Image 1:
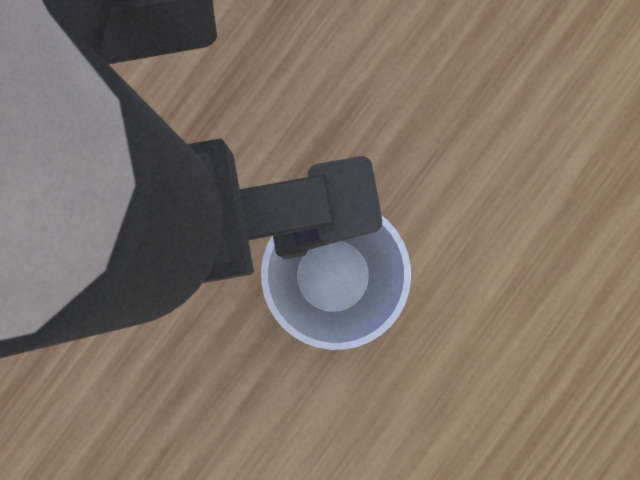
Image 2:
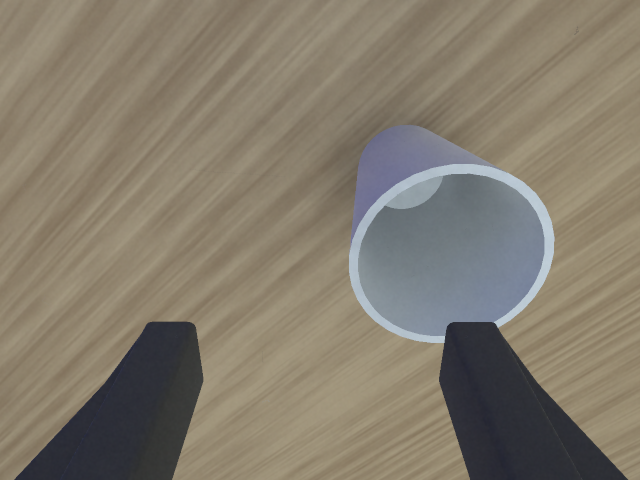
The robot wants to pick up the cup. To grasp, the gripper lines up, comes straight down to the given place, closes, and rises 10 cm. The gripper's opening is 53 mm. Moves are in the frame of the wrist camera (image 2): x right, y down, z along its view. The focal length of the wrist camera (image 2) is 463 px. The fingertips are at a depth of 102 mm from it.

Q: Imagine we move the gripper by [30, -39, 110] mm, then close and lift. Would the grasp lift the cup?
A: Yes

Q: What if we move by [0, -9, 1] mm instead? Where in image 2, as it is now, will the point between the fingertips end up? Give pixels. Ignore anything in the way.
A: [321, 312]
